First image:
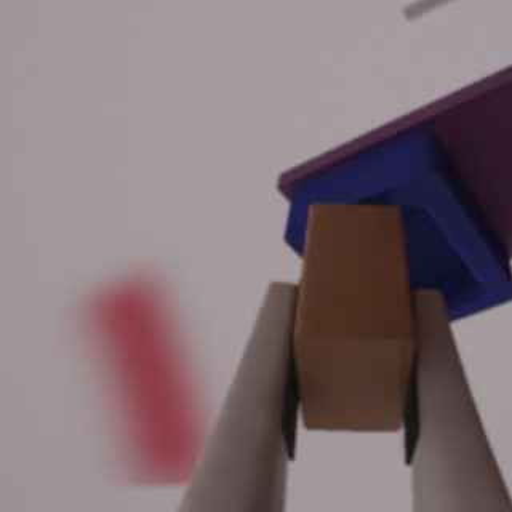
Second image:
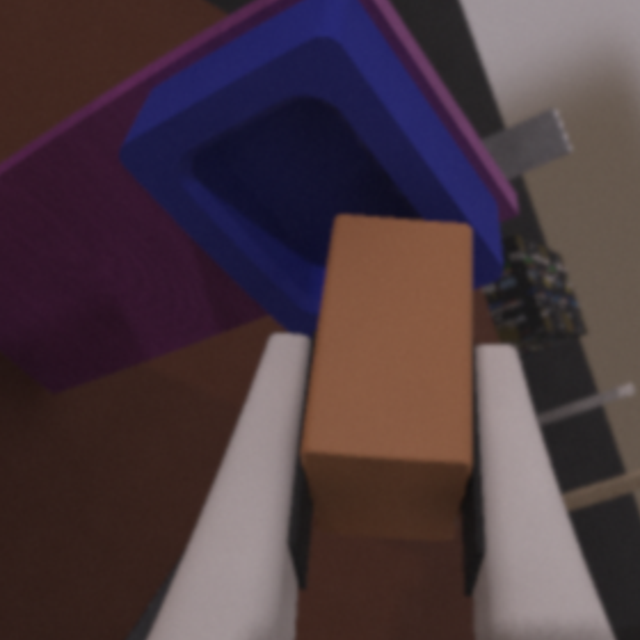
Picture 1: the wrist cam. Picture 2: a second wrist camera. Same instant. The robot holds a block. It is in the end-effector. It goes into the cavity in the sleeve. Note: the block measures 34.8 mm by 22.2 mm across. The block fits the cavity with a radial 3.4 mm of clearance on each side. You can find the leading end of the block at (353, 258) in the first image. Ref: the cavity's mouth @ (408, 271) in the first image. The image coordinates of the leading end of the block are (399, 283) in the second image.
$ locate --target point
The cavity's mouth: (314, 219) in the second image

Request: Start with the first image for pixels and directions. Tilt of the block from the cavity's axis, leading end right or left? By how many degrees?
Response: Left, 2 degrees
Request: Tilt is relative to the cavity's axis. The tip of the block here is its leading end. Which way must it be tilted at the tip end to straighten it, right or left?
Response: right
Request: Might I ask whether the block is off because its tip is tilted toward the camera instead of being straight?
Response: No
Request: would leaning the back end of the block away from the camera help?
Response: yes
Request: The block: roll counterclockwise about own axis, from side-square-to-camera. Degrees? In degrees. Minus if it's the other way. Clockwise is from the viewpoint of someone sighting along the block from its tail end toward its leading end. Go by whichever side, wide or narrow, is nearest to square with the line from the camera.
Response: -1
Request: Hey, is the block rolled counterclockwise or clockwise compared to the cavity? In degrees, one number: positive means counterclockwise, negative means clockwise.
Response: -34
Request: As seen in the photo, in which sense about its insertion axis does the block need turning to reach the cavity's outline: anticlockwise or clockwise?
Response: anticlockwise
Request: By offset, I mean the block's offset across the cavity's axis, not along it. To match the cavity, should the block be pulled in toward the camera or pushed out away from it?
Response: Pushed out
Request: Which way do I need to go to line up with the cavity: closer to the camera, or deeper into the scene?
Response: Deeper into the scene.
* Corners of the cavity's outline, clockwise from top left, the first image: (323, 244), (420, 204), (484, 293), (399, 322)
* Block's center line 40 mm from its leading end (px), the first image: (353, 385)
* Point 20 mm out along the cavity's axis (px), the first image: (411, 330)
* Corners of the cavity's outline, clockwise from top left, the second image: (177, 168), (314, 96), (446, 264), (317, 314)
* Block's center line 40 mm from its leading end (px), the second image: (385, 495)
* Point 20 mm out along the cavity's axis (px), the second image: (300, 305)
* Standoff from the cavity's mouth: 5 mm
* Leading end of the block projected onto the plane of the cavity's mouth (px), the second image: (400, 263)
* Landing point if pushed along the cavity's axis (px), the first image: (354, 245)
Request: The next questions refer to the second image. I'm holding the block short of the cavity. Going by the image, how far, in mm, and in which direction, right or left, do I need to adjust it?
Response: 16 mm, left
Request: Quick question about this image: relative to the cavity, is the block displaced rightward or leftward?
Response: It's displaced rightward.
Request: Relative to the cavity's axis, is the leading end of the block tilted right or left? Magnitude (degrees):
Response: Right, 1 degree
